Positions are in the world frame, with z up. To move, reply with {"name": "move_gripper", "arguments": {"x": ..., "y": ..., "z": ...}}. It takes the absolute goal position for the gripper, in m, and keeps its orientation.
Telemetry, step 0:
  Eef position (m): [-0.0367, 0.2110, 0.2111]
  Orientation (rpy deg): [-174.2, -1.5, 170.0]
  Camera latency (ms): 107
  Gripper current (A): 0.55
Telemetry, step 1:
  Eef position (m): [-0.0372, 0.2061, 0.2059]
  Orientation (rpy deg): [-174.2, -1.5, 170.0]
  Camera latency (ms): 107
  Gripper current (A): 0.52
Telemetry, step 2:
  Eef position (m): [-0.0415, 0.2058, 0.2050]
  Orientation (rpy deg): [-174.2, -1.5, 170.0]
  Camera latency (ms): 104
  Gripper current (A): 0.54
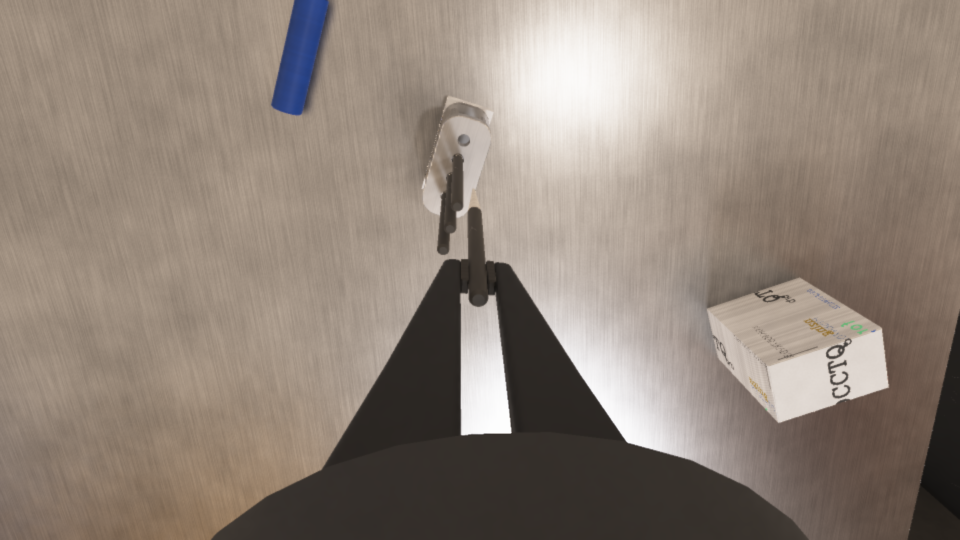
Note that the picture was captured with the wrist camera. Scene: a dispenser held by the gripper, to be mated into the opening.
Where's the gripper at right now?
[-0.0415, 0.2058, 0.2050]
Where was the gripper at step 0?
[-0.0367, 0.2110, 0.2111]
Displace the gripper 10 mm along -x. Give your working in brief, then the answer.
Now at [-0.0415, 0.2058, 0.2050]
Move by [-0.0100, 0.0000, 0.0000]
x: -0.0415 - 0.0100 = -0.0515
y: 0.2058 + 0.0000 = 0.2058
z: 0.2050 + 0.0000 = 0.2050
Answer: {"name": "move_gripper", "arguments": {"x": -0.0515, "y": 0.2058, "z": 0.2050}}
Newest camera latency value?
104 ms
